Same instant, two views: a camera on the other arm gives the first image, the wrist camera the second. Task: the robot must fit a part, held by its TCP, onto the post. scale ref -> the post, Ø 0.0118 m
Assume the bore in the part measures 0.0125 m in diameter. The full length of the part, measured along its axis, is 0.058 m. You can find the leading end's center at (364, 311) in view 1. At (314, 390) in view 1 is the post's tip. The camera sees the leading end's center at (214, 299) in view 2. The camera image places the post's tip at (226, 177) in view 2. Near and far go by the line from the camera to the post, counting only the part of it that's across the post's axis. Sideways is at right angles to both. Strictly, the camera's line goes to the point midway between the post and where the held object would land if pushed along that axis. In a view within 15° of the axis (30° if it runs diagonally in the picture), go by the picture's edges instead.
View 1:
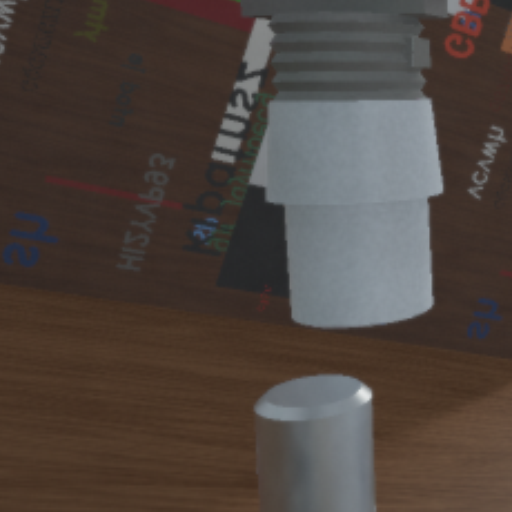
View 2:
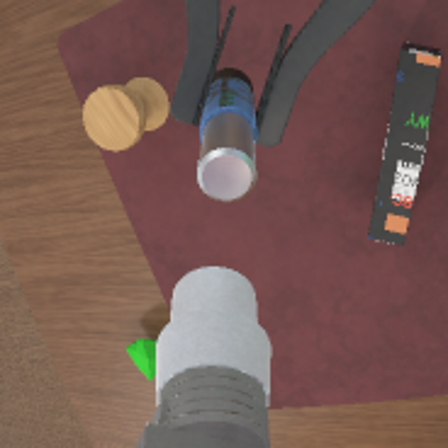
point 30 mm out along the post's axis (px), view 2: (224, 261)
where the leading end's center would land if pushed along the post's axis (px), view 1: (364, 314)
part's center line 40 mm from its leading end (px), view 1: (348, 26)

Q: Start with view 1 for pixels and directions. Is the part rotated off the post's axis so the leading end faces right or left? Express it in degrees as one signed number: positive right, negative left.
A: 1
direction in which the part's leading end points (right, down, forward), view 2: [0.00, -0.58, 0.82]

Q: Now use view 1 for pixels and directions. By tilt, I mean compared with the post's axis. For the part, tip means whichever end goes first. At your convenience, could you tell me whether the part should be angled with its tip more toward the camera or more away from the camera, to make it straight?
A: Away
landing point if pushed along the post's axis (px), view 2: (214, 297)
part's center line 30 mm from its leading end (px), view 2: (212, 402)

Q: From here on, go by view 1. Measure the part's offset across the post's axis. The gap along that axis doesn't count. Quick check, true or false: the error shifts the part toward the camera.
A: False

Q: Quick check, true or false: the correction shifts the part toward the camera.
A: True
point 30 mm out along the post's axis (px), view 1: (302, 118)
